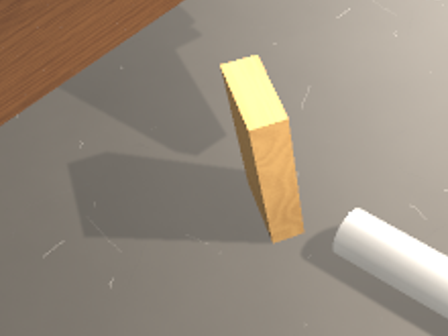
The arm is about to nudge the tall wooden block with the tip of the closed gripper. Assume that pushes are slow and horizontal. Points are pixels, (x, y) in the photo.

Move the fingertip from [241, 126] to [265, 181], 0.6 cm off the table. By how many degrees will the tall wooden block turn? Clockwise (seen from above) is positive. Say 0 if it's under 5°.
0
